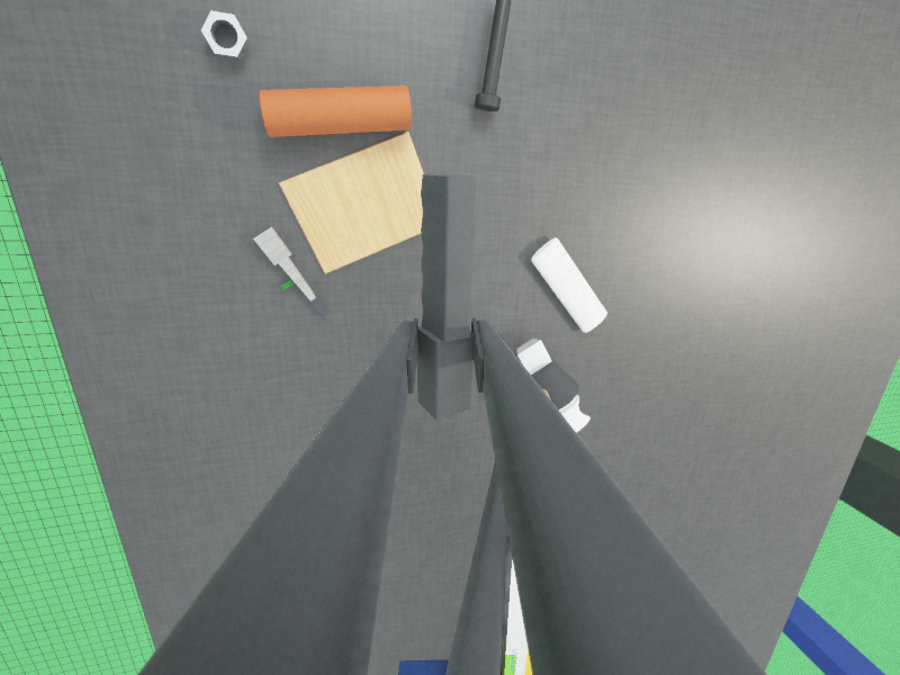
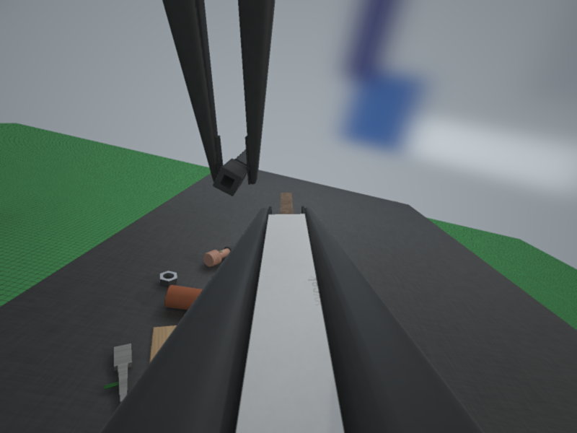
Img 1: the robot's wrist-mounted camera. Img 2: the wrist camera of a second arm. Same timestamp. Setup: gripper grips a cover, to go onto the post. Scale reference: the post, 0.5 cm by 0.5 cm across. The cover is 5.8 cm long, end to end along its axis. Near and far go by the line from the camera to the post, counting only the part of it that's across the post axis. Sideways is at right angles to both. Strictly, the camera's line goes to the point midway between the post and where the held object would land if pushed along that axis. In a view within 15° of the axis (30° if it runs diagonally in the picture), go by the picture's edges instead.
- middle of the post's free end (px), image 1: (540, 391)
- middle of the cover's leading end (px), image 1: (443, 405)
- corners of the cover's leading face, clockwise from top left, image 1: (416, 401), (450, 391), (472, 410), (436, 421)
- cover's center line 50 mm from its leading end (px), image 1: (447, 213)
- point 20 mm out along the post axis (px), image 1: (545, 326)
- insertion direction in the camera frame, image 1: [0.01, 0.92, 0.38]
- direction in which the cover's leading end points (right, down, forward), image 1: [-0.02, 0.92, 0.39]
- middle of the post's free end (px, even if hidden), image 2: (286, 197)
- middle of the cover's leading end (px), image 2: (227, 181)
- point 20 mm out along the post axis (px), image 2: (286, 185)
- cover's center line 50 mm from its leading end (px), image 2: (245, 161)
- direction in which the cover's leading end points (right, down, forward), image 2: [-0.02, 0.38, -0.92]
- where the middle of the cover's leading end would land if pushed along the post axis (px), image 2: (227, 182)
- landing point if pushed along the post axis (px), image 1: (444, 407)
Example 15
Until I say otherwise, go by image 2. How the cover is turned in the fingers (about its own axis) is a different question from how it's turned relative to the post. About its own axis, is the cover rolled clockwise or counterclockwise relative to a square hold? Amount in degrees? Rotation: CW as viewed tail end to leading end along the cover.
counterclockwise, 30°
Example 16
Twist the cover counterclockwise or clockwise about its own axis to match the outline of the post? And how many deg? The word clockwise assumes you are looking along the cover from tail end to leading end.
clockwise, 30°
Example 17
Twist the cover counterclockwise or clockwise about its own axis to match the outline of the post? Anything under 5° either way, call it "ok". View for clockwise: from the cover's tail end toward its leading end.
clockwise
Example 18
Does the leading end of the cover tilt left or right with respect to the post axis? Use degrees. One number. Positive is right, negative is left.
-1
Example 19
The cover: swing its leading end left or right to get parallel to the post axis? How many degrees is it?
right, 1°
